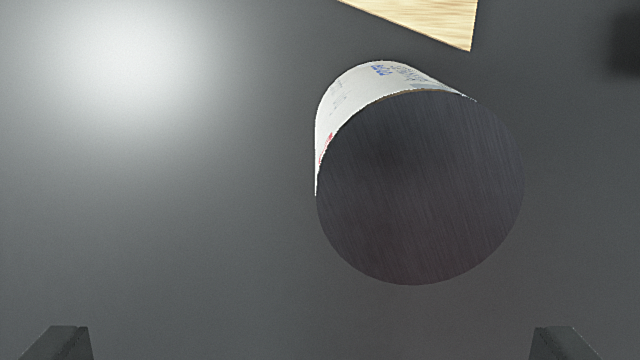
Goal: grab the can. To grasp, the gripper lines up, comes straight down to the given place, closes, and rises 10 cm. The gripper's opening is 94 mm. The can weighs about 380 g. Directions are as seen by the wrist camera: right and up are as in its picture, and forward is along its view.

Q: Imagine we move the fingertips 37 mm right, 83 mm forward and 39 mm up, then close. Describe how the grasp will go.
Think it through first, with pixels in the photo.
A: Open fingertips: (290, 173) and (526, 174)
Their height above the table: 89 mm
Way in: clear.
The fingers overlap it by 21 mm from their tips.
Width at the pads: 73 mm
Once gripped, the pads press on it head-on.
Weight: about 380 g
Center of mass: (394, 152), 1 mm horizontally from the middle of where it's gripped
The pads can hold that.
Answer: It's held firmly, and lifts cleanly.

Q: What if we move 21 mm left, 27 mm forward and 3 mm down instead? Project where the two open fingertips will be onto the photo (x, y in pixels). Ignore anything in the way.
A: (64, 323) and (408, 324)

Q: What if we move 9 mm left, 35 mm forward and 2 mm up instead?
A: (121, 298) and (444, 298)
